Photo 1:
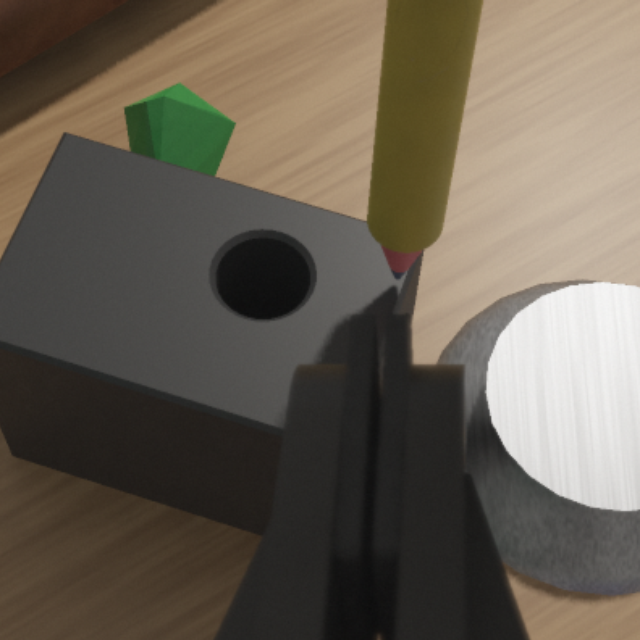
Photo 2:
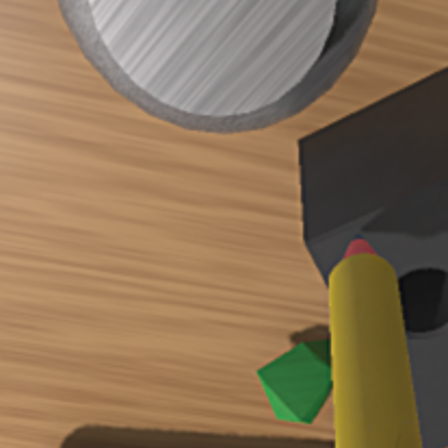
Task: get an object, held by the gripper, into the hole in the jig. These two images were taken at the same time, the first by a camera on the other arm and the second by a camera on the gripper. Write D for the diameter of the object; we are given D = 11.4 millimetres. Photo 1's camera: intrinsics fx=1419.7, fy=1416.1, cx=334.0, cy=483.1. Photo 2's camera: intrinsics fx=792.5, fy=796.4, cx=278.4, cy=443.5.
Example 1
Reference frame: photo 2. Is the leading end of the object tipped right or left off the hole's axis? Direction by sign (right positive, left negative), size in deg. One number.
1.7
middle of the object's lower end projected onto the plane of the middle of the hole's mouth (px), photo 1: (396, 281)
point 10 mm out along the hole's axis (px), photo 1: (262, 239)
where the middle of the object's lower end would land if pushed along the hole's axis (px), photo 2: (357, 231)
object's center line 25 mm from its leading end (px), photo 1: (411, 178)
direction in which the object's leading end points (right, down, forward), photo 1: [-0.04, 0.43, 0.90]
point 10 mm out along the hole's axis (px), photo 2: (432, 335)
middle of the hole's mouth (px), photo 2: (424, 304)
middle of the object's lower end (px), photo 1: (397, 276)

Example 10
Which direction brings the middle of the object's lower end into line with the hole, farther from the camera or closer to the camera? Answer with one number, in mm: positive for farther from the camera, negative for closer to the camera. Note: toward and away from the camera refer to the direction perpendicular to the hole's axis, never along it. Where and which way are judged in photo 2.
18.9

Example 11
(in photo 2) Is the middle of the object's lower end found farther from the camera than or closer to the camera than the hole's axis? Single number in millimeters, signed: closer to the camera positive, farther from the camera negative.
18.9
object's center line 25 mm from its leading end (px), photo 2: (366, 320)

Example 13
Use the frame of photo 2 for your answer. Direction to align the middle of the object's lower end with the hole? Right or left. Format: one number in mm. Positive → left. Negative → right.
-9.5
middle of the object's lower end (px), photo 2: (358, 236)
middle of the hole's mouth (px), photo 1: (262, 274)
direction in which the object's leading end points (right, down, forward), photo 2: [0.02, -0.71, 0.70]

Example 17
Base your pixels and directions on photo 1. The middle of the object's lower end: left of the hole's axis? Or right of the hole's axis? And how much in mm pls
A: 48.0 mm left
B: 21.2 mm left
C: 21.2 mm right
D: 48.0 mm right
C

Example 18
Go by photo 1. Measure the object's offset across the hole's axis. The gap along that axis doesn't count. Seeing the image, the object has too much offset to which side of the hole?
The right

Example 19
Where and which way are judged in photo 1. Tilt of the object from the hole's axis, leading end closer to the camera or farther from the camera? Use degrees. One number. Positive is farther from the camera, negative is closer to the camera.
-1.9
